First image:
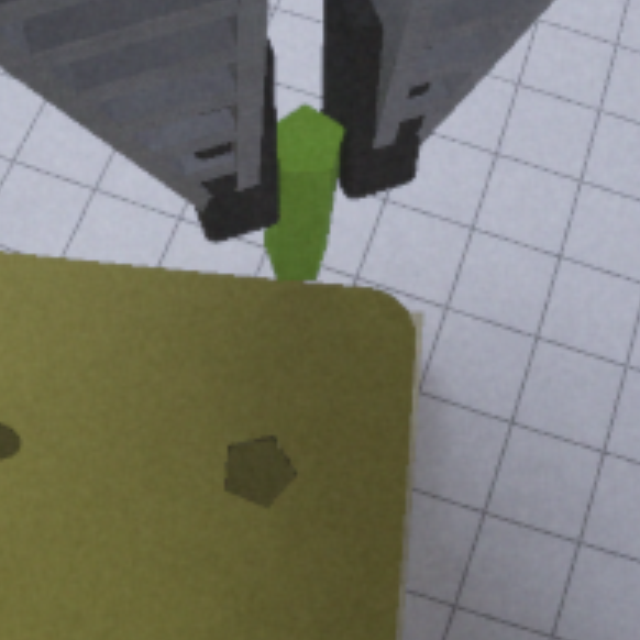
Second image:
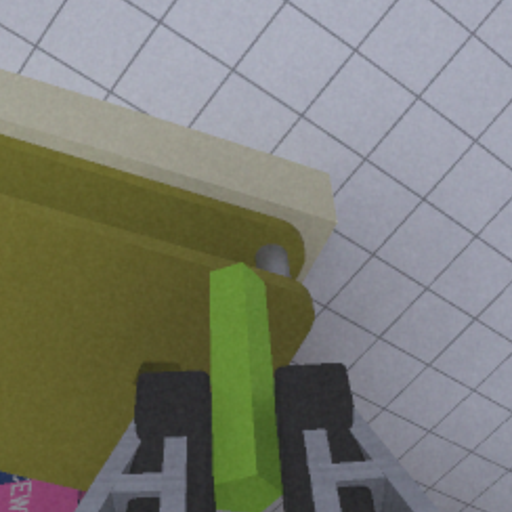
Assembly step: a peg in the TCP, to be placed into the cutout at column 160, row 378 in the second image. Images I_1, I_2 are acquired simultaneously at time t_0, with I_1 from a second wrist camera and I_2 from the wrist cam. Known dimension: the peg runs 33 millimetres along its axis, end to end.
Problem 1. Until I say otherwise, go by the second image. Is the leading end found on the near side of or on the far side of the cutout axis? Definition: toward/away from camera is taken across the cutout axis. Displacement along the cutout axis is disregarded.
Near side
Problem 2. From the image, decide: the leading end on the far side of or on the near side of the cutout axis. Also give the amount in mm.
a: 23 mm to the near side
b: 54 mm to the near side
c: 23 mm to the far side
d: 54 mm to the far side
a
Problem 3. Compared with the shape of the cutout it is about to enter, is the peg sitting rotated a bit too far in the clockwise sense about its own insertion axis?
No
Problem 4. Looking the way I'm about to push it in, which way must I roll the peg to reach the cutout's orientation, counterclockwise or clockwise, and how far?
Clockwise, 24°.
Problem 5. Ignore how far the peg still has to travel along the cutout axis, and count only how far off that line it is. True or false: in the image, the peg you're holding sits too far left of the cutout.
False
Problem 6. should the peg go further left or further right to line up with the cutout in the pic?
further left
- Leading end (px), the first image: x=296, y=255
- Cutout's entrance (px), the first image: x=258, y=470
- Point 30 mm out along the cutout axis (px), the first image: x=258, y=415
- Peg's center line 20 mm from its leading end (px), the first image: x=301, y=191
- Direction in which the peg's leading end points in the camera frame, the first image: [-0.03, 0.41, 0.91]
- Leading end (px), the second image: x=234, y=284
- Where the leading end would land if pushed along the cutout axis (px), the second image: x=233, y=263
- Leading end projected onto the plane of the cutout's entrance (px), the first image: x=295, y=267
